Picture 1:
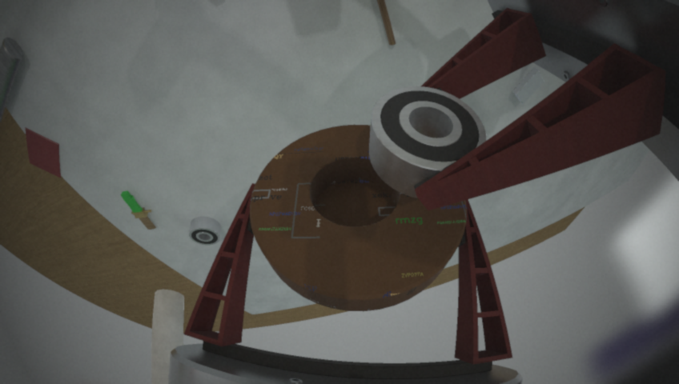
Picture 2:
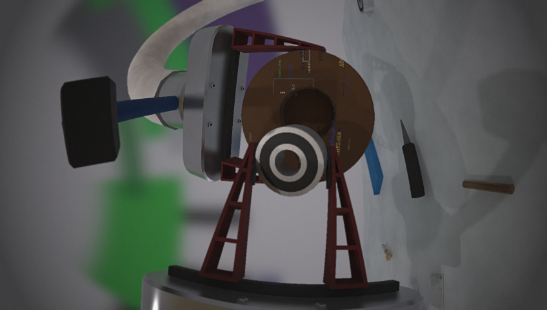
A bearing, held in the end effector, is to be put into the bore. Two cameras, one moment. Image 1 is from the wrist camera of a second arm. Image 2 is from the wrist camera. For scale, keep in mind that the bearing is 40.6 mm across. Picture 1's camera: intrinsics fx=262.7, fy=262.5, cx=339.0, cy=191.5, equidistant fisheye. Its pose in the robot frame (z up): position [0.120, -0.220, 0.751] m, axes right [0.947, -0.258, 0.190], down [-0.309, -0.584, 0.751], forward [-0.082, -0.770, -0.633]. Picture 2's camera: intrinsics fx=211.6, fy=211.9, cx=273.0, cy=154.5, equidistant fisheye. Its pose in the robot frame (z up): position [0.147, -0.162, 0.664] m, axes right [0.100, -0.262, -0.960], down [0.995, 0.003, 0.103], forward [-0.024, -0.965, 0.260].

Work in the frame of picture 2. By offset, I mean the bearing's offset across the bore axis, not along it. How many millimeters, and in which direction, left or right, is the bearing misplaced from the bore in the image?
5 mm, left

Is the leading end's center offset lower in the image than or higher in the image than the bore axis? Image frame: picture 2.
Lower

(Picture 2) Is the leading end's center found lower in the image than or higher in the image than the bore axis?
Lower
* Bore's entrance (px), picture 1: (354, 187)
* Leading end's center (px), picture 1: (421, 153)
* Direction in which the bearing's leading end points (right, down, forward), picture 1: [0.04, 0.52, 0.85]
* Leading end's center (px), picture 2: (295, 156)
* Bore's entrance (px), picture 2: (307, 115)
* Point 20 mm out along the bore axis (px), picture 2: (304, 116)
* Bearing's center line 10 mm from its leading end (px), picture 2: (291, 160)
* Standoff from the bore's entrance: 24 mm
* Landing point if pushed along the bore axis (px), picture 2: (299, 149)
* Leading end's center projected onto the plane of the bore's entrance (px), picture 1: (412, 192)

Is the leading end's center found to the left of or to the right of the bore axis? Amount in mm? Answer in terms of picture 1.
Right, 26 mm

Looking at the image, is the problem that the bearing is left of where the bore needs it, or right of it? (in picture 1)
It's right of it.
